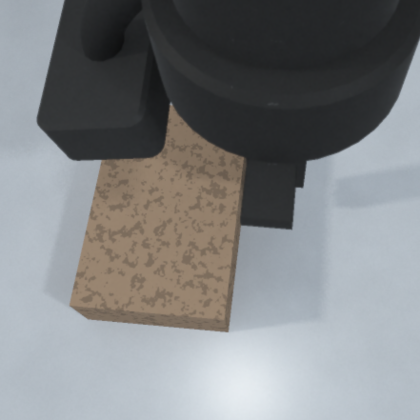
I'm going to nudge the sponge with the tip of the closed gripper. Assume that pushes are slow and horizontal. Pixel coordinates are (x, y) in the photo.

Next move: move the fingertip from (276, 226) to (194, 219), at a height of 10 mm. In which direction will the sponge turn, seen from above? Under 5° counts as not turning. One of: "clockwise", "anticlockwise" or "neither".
neither
